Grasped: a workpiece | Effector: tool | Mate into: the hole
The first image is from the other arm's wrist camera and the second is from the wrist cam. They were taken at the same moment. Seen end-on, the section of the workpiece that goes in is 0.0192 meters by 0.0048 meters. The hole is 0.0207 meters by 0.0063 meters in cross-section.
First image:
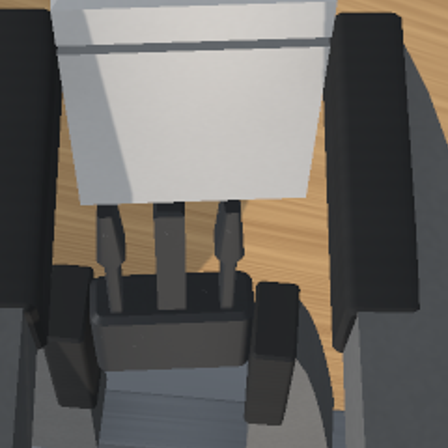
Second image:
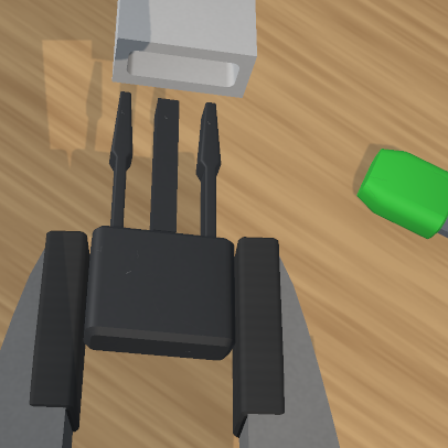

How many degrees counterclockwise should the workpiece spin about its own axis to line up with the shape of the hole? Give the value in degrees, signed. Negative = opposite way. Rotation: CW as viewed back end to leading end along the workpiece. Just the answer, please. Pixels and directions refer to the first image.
0
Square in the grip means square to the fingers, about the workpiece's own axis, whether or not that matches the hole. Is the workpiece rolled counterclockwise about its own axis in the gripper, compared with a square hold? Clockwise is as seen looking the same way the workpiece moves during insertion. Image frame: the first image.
No
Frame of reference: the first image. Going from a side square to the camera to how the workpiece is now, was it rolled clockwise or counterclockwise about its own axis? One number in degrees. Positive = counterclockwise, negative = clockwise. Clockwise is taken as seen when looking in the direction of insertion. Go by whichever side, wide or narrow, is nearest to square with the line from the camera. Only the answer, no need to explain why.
0
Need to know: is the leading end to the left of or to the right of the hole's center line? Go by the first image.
Left
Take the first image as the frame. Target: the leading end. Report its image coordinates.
(168, 198)
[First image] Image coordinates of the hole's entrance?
(191, 159)
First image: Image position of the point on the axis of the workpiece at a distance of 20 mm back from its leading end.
(170, 269)
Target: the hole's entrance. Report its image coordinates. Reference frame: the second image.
(182, 69)
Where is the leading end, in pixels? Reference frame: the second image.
(166, 106)
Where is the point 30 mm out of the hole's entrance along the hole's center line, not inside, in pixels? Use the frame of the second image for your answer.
(179, 203)
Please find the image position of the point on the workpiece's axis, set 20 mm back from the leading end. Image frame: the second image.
(163, 198)
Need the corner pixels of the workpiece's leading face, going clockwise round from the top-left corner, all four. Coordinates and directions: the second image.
(120, 91), (216, 103), (210, 120), (117, 109)
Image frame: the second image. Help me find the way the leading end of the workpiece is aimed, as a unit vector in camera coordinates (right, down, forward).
[0.03, -0.90, 0.42]
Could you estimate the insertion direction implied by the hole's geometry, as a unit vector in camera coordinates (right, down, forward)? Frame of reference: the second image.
[0.03, -0.90, 0.42]
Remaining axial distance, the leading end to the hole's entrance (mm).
9.2 mm
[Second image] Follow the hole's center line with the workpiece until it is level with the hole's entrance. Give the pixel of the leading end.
(168, 67)
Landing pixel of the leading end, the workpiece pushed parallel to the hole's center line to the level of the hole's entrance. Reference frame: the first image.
(167, 159)
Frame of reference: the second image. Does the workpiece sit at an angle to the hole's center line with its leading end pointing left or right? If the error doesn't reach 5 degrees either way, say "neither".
neither
